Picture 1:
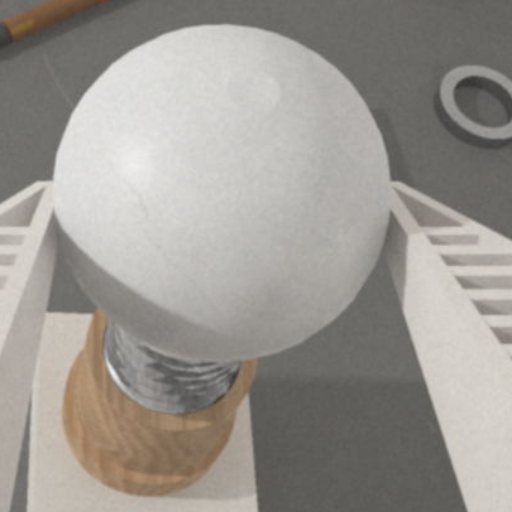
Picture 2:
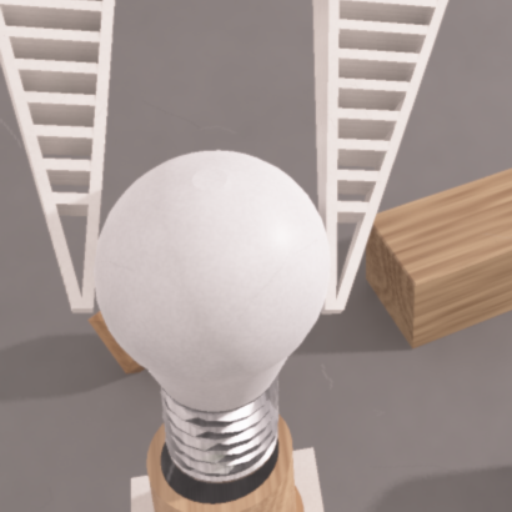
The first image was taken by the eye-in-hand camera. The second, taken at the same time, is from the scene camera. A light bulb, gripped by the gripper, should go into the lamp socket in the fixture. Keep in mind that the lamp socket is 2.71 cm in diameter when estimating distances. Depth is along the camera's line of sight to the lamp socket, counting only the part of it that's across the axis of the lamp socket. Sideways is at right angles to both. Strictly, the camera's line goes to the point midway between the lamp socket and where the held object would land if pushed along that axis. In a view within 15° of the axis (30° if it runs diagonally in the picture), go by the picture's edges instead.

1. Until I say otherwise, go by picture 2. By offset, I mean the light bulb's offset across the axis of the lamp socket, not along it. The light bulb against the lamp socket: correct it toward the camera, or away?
toward the camera
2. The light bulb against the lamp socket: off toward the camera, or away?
away
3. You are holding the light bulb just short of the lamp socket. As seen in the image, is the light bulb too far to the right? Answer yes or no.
Yes
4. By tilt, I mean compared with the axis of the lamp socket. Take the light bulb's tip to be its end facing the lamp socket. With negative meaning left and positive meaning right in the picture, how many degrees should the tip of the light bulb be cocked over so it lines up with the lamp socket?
2°
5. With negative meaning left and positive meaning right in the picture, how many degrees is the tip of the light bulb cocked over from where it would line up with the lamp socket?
-2°
